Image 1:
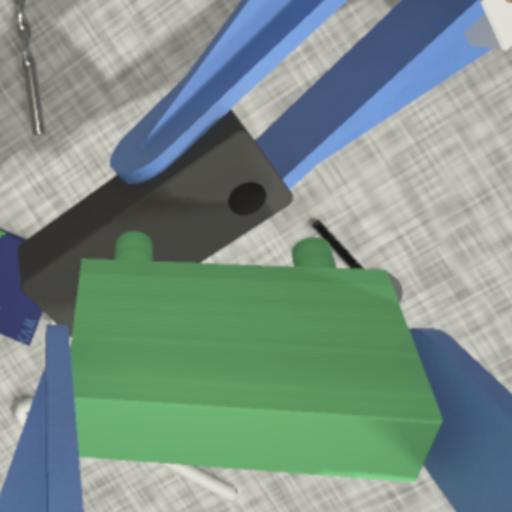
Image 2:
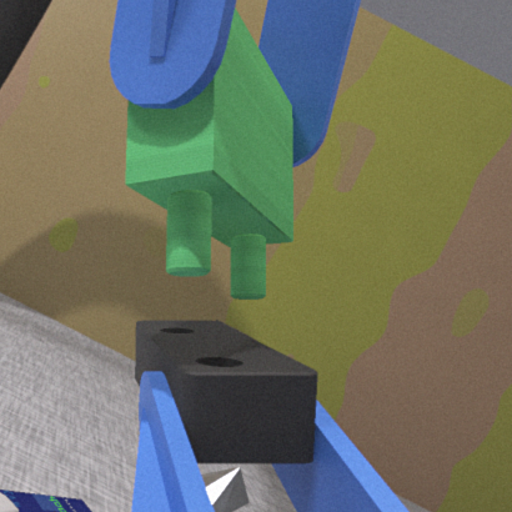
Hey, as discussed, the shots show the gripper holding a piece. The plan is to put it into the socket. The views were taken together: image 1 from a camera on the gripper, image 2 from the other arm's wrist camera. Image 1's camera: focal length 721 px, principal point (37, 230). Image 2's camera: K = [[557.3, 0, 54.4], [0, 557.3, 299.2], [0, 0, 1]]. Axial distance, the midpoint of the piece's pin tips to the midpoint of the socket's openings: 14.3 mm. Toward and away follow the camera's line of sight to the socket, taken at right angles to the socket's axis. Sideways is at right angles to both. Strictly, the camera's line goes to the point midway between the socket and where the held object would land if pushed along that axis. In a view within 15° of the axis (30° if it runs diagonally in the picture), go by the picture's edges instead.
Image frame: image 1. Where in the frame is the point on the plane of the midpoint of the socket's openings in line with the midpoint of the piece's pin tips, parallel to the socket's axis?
(204, 214)
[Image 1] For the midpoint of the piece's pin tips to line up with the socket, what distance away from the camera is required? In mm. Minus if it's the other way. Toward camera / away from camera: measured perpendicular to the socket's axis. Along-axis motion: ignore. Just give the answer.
5.0
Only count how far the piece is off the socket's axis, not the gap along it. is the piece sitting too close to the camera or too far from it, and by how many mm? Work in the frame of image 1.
too close to the camera, 5.0 mm
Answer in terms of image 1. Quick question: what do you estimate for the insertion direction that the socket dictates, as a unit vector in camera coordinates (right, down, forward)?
[-0.07, -0.53, 0.84]
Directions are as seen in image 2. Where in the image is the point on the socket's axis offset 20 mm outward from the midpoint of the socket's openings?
(197, 259)
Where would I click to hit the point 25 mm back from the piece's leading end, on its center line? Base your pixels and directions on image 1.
(229, 326)
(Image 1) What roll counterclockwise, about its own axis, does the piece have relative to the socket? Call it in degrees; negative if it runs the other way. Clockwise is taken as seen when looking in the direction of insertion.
-35
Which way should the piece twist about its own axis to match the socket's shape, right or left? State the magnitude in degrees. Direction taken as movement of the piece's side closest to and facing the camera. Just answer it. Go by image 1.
35 degrees left
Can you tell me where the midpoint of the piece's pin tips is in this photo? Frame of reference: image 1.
(220, 246)
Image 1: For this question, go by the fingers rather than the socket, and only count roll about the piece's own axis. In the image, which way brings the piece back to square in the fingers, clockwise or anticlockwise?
clockwise
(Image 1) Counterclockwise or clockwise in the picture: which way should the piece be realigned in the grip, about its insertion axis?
clockwise
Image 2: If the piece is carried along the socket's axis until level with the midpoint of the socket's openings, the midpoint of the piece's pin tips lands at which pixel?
(219, 351)
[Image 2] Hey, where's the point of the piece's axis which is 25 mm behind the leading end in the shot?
(222, 177)
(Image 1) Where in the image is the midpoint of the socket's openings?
(179, 243)
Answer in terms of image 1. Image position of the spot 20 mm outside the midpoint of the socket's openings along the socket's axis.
(200, 292)
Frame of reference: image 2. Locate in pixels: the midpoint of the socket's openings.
(195, 344)
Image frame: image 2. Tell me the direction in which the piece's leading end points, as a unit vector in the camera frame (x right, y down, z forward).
[-0.04, 0.99, -0.11]
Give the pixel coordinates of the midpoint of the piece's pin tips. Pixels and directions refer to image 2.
(221, 287)
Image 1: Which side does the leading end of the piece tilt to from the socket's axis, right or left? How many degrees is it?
13 degrees right
